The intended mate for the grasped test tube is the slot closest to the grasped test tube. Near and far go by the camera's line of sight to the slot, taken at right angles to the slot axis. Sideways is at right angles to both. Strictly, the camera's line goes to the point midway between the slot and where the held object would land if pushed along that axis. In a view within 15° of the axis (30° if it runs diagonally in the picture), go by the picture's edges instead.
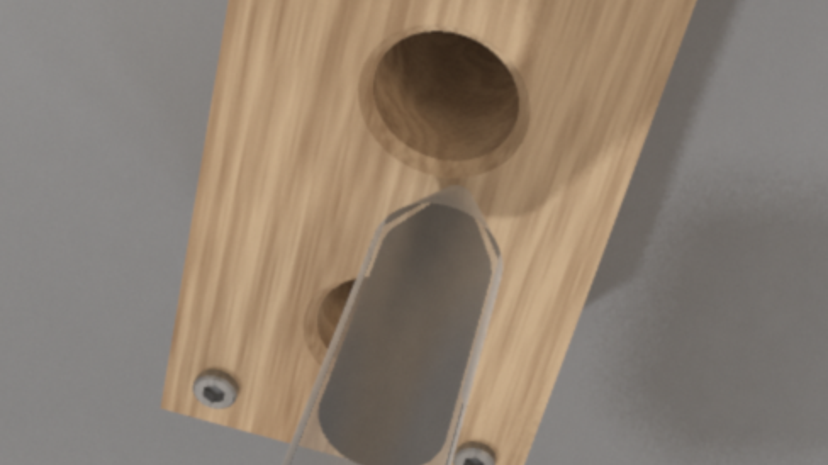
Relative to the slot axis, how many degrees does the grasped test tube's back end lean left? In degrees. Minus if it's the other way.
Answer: 1

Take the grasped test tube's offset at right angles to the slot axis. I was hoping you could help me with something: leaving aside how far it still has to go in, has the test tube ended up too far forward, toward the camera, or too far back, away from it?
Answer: back

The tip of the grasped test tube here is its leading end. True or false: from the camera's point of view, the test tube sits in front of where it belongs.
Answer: False

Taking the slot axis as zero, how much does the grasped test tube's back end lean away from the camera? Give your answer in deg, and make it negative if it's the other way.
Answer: -1
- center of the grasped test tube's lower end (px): (457, 198)
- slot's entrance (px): (444, 103)
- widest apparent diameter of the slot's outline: 151 px
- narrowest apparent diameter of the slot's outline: 126 px
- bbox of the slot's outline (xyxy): [370, 36, 517, 167]
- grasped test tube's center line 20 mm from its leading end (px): (418, 314)
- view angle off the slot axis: 31 degrees
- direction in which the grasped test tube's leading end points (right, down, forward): [0.03, -0.62, 0.78]

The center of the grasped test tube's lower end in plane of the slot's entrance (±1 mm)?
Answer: yes
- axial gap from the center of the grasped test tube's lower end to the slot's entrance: 0.0002 m
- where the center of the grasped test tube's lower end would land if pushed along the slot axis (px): (457, 197)
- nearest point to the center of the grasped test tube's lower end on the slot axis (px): (444, 104)
